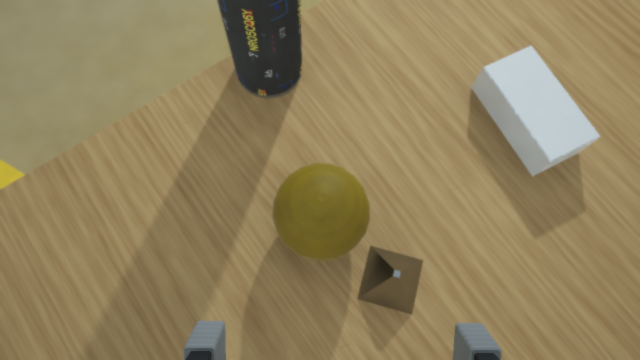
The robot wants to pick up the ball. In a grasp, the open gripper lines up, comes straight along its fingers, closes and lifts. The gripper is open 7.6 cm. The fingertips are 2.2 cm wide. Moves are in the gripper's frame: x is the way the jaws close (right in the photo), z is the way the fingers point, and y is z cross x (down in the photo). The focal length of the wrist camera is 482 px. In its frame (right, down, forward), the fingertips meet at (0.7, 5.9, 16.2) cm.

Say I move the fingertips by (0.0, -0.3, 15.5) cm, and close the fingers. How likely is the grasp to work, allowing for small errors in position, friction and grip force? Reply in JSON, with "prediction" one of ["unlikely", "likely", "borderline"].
{"prediction": "likely"}

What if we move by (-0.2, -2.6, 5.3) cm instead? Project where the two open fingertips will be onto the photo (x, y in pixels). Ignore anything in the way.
(243, 234) and (418, 236)

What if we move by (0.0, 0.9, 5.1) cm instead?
(247, 311) and (418, 312)

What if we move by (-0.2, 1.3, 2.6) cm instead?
(233, 349) and (426, 350)

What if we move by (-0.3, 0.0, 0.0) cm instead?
(215, 354) and (442, 356)

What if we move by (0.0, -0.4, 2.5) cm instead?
(237, 309) and (434, 311)

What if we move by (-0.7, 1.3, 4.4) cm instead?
(228, 326) and (405, 327)
